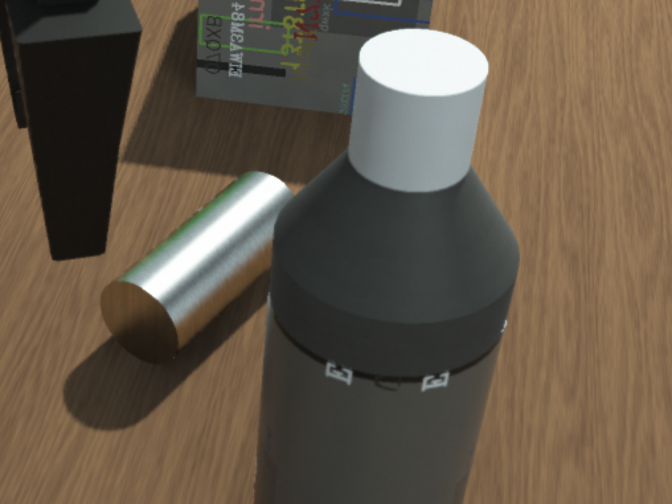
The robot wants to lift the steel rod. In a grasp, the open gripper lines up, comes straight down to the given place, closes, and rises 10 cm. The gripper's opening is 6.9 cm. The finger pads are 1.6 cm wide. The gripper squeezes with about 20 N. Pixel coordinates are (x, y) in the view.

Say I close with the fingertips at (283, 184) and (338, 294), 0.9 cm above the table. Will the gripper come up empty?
Yes.
